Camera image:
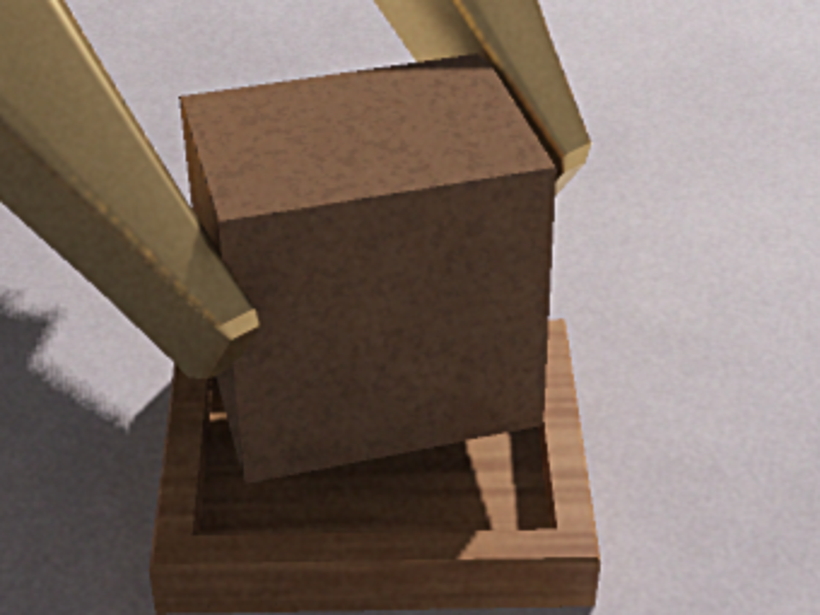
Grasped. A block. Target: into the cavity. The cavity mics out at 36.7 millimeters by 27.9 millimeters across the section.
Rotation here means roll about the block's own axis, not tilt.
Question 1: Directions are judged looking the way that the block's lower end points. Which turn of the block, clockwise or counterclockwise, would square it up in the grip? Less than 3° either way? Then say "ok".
counterclockwise
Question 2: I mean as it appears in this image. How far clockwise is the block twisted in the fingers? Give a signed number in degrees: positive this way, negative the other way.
23
